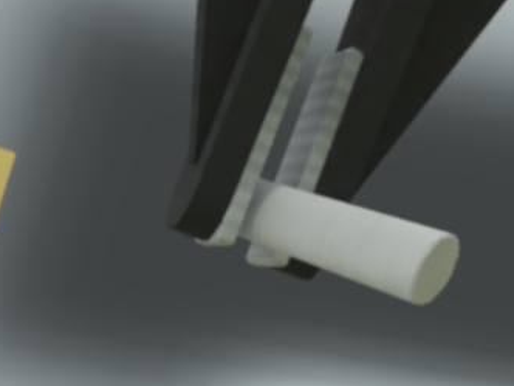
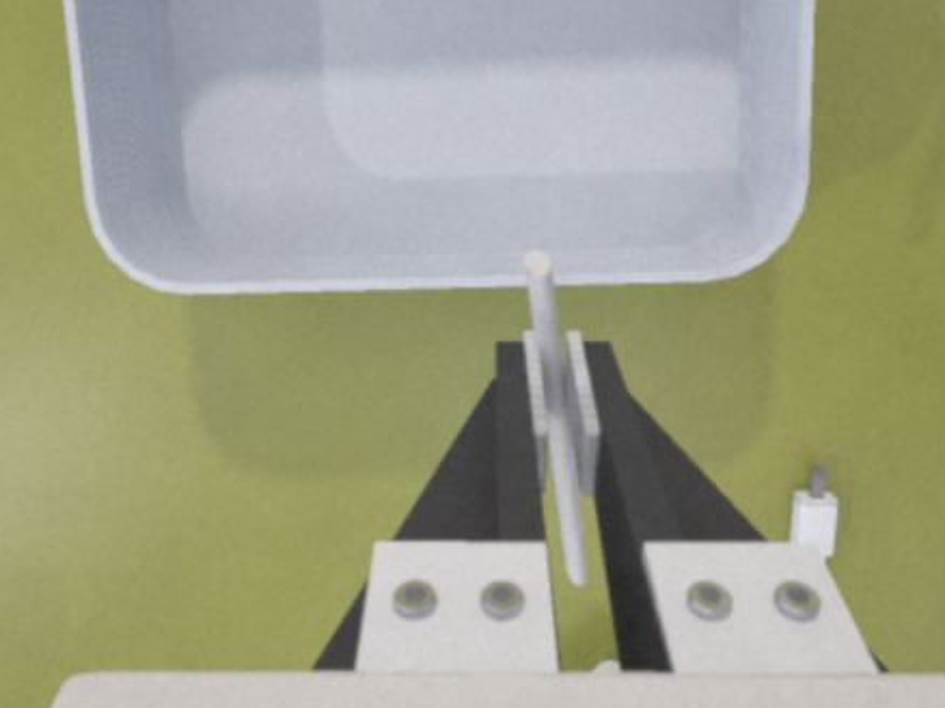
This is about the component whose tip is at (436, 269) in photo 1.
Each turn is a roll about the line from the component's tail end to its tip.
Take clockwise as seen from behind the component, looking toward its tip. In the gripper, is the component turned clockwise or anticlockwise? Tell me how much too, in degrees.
9° anticlockwise
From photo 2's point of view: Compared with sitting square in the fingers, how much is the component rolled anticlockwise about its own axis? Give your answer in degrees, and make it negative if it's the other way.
9
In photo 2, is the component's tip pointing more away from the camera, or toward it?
Away
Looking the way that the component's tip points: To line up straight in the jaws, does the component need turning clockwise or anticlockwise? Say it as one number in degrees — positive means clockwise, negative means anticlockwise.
9
